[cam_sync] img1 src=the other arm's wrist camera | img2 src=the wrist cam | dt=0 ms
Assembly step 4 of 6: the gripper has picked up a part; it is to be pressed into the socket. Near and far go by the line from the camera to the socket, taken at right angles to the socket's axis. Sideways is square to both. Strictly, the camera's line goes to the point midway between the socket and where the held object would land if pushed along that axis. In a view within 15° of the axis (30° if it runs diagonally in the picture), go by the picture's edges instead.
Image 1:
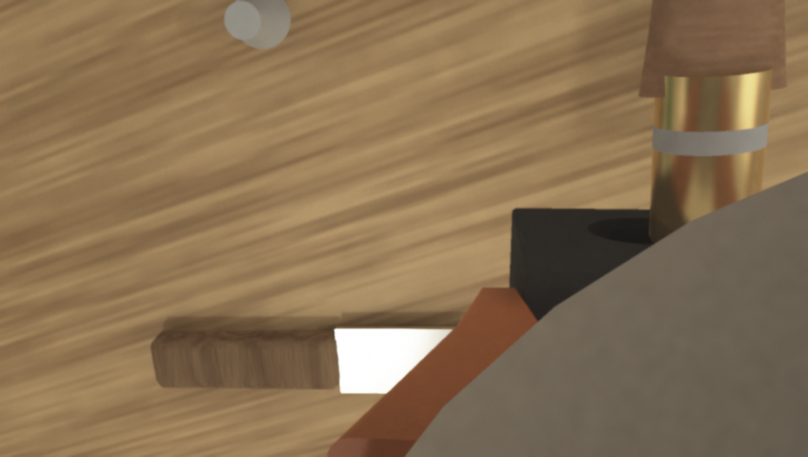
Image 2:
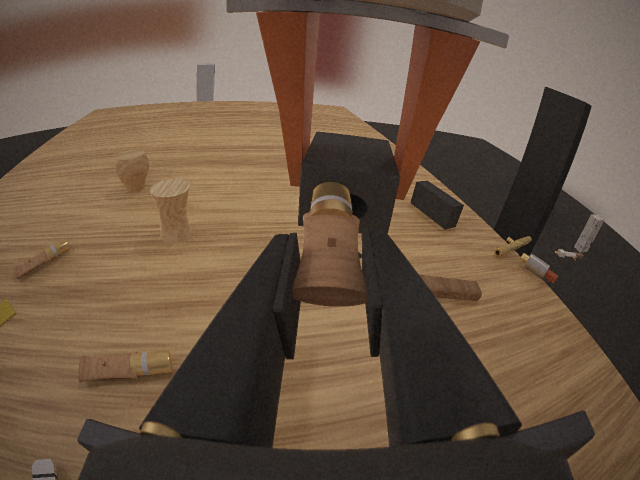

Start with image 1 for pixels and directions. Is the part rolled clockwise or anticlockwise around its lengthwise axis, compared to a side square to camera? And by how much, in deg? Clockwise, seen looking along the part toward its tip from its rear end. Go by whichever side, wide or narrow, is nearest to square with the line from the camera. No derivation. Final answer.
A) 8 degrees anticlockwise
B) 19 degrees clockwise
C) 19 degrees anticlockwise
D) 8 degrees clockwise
C

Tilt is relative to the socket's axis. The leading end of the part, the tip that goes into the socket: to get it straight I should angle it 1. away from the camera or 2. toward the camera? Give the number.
2

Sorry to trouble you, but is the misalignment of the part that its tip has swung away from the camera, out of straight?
Yes

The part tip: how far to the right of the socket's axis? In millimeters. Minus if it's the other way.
8.6

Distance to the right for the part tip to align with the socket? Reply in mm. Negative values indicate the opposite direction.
-8.6

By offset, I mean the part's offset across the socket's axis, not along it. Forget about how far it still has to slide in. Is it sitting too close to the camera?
Yes

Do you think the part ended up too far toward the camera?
Yes

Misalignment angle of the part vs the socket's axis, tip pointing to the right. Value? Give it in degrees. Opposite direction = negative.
3

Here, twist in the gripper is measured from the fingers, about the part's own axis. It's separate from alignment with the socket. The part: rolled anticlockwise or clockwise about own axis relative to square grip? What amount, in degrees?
8 degrees clockwise

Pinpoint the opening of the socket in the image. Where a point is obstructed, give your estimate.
[644, 230]

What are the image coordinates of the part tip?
[702, 239]

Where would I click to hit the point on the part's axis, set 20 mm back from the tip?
[710, 109]

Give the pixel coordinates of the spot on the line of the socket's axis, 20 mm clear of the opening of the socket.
[656, 106]

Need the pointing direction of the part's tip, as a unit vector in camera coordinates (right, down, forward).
[0.08, 0.93, 0.35]

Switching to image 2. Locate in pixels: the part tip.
[331, 193]

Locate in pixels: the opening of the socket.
[346, 207]

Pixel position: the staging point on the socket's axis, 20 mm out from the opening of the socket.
[345, 232]

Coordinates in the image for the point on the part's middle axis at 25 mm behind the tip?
[331, 222]

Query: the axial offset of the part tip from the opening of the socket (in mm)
0.7

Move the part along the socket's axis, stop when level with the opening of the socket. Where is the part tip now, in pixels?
[331, 193]

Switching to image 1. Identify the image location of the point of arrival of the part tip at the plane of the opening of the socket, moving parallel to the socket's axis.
[701, 243]

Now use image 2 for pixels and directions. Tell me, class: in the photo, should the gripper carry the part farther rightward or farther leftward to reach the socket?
It should carry it farther rightward.

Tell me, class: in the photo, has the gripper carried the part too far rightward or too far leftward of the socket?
It has carried it too far leftward.
